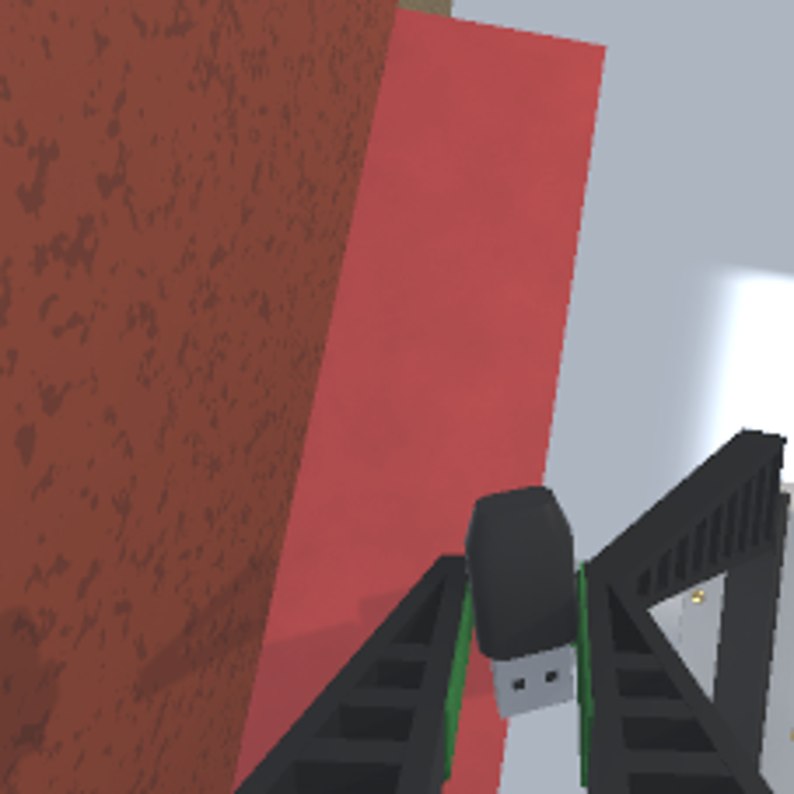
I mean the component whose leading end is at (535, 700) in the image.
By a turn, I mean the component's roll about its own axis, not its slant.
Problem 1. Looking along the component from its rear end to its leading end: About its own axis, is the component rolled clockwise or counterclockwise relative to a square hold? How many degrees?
15 degrees counterclockwise
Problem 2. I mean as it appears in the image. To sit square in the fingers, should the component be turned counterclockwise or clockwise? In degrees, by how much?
15 degrees clockwise
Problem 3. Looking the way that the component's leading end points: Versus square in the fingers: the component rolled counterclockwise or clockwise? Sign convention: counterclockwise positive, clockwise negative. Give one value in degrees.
15
